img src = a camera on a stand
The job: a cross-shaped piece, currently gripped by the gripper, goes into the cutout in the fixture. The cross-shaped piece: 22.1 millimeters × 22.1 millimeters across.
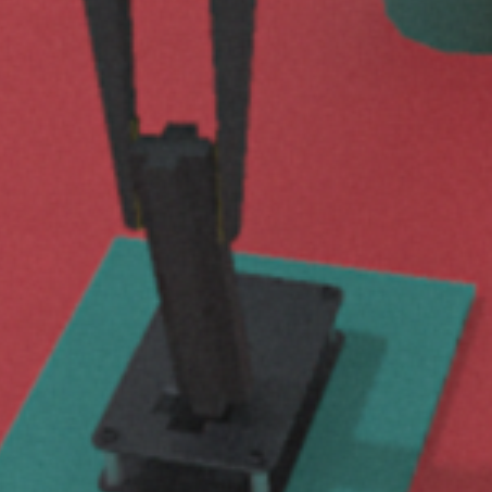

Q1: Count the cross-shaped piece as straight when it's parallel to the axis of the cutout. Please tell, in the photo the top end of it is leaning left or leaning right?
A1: left

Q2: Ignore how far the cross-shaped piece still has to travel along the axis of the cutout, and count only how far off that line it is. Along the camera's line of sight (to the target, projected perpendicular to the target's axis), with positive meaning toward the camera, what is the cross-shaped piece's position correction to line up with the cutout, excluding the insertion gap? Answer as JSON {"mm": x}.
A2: {"mm": 4}

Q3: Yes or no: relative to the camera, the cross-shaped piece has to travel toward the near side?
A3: Yes

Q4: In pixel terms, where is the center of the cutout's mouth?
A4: (196, 406)

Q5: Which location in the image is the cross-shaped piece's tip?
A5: (217, 391)

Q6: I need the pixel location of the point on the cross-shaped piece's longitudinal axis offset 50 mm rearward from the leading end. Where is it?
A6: (192, 261)

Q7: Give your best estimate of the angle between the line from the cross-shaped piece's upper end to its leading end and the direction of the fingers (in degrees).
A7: 10°

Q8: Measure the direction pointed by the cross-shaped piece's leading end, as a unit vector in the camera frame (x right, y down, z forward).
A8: [0.08, 0.69, 0.72]

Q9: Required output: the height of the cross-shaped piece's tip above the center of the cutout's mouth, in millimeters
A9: 2 mm

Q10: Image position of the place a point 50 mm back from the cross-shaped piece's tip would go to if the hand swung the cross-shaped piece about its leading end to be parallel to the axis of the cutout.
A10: (206, 259)

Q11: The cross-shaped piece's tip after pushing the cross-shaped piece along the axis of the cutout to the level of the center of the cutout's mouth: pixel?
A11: (217, 396)
